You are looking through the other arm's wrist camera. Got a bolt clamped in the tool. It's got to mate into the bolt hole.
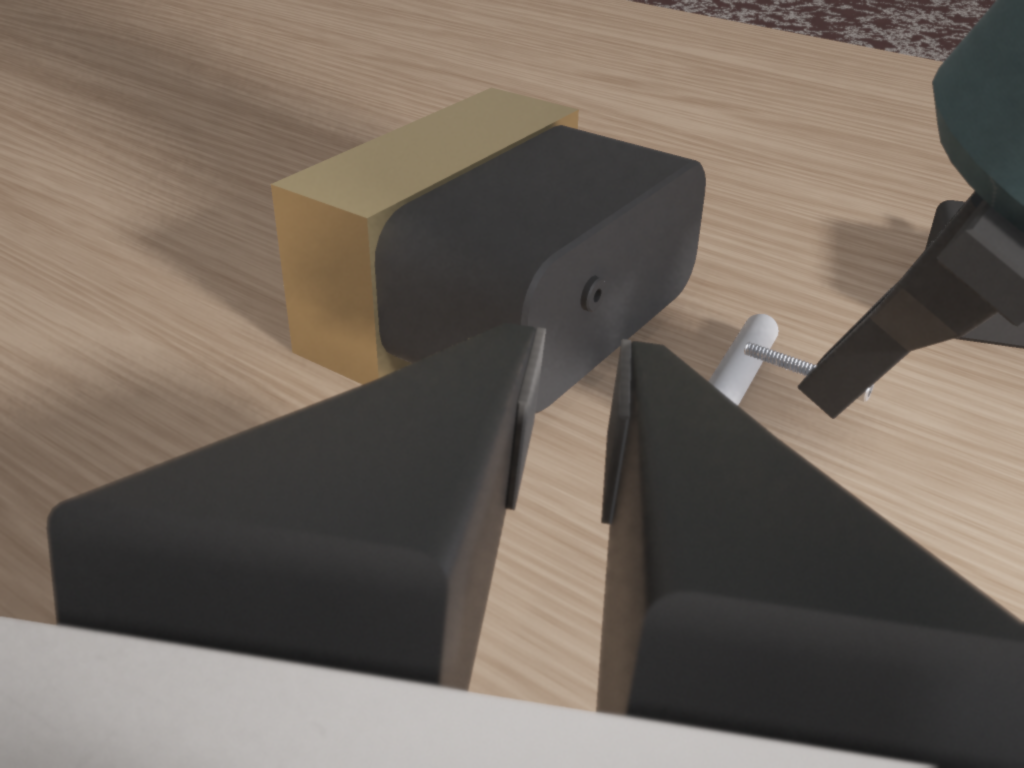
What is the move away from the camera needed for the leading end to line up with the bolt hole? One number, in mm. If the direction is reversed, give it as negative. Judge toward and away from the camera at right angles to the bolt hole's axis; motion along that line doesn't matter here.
0.0
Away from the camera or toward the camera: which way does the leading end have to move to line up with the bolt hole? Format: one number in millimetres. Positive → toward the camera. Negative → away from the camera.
0.0
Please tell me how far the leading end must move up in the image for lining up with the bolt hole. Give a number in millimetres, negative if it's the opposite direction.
0.0
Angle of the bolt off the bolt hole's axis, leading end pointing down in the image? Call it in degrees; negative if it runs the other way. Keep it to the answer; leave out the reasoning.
0
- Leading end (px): (746, 347)
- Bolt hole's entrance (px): (597, 295)
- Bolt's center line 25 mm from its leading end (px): (866, 389)
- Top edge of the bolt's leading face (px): (749, 341)
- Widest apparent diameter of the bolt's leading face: 14 px
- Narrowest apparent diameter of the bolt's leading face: 4 px
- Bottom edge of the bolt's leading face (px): (744, 354)
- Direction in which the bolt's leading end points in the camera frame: [-0.82, -0.34, 0.47]
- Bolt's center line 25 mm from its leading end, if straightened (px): (866, 389)
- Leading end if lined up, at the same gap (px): (746, 347)
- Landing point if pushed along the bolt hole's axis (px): (597, 295)
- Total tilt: 0°
